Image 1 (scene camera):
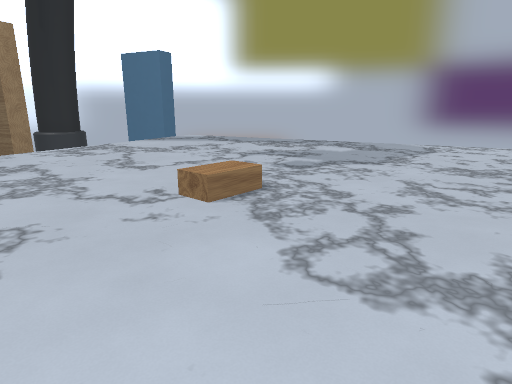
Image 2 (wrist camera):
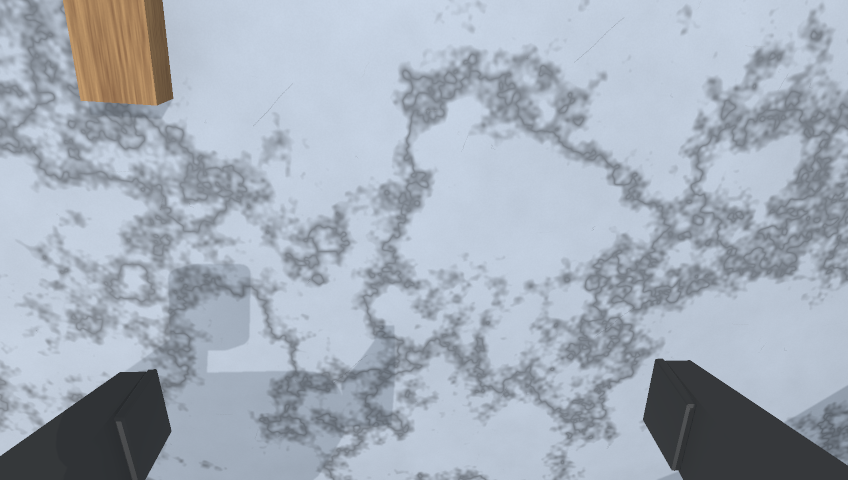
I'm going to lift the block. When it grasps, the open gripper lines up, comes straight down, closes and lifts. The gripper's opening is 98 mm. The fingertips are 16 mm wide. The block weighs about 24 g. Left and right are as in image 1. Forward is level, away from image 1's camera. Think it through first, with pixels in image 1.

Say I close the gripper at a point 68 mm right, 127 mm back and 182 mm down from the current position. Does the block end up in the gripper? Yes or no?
Open fingertips: [178, 169] and [270, 184]
Their height above the table: 13 mm
Way in: clear.
The fingers overlap it by 7 mm from their tips.
Width at the pads: 35 mm
Once gripped, the pads press on it head-on.
Weight: about 24 g
Center of mass: [221, 179], 2 mm horizontally from the middle of where it's gripped
The pads can hold that.
Answer: Yes
